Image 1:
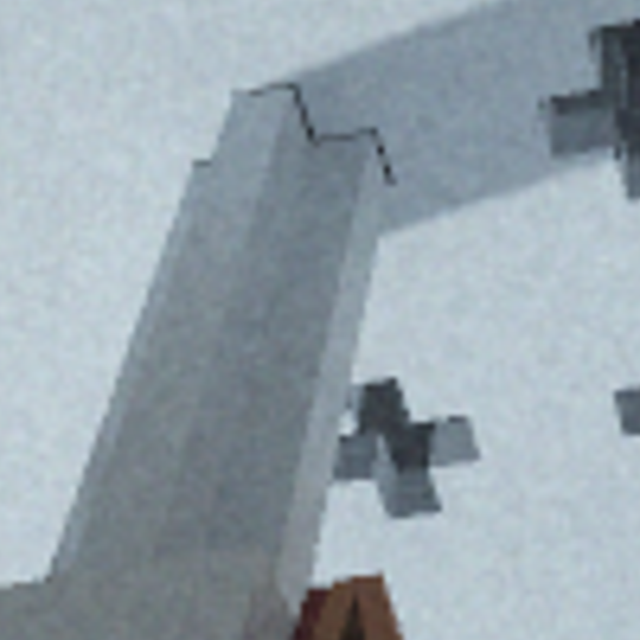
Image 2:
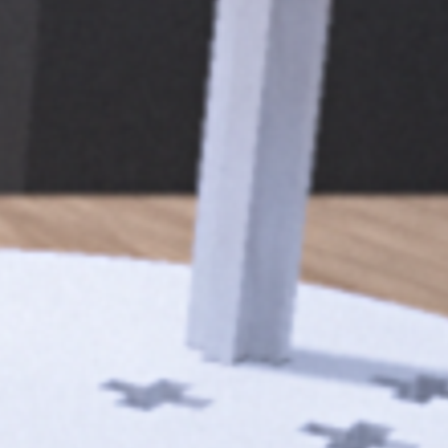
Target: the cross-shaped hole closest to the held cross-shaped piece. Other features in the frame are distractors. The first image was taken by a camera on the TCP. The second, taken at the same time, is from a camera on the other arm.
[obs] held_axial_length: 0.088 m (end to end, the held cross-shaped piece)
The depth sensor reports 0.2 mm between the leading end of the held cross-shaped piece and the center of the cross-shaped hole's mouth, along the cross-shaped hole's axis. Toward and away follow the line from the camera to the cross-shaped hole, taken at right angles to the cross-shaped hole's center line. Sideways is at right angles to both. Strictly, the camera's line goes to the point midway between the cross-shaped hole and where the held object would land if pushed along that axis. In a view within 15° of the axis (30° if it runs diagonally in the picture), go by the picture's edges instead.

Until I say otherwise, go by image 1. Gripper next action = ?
It's lined up and straight, so push it straight in.
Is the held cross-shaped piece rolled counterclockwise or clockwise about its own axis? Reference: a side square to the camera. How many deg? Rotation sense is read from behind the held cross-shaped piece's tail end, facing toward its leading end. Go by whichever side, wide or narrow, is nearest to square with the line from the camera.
31° counterclockwise
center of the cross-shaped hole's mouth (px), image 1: [294, 174]
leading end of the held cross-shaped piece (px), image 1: [291, 175]
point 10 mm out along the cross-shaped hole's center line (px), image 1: [276, 238]
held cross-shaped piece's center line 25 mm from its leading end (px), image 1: [244, 347]
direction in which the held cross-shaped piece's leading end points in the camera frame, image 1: [-0.03, -0.65, 0.76]
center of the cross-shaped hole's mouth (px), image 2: [237, 351]
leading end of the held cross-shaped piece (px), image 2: [236, 350]
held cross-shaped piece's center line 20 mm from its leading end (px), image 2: [250, 217]
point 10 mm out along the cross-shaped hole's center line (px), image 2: [244, 286]
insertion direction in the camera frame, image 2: [-0.10, 0.98, 0.18]
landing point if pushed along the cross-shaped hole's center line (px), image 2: [236, 351]
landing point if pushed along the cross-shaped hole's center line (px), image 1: [291, 174]
